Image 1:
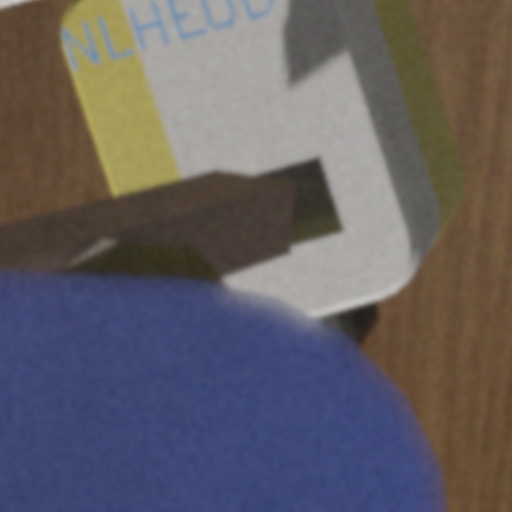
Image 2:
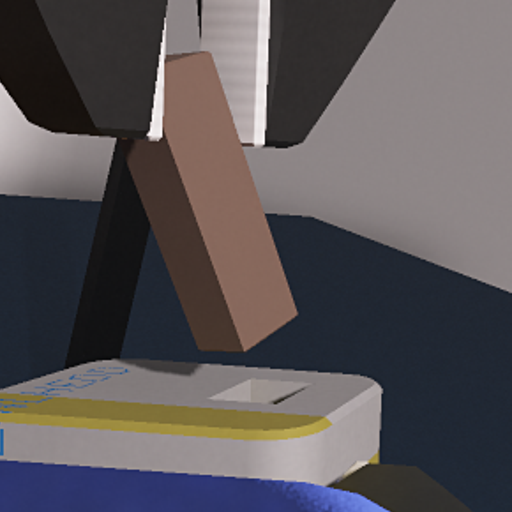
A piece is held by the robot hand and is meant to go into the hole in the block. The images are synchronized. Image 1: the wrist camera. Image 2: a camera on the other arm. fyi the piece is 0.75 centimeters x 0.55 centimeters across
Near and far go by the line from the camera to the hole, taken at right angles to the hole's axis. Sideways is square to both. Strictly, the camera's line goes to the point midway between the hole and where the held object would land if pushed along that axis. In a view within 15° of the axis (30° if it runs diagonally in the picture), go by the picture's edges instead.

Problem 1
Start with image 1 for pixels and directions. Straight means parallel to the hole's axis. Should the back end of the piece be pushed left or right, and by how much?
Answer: Right, 21°
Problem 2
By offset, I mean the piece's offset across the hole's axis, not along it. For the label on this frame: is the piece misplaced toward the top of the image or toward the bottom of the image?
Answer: Top
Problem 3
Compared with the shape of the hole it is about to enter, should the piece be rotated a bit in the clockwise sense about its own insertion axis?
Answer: No
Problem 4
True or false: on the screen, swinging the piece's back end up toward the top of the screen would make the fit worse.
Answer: True
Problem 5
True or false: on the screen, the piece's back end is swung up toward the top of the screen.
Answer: True
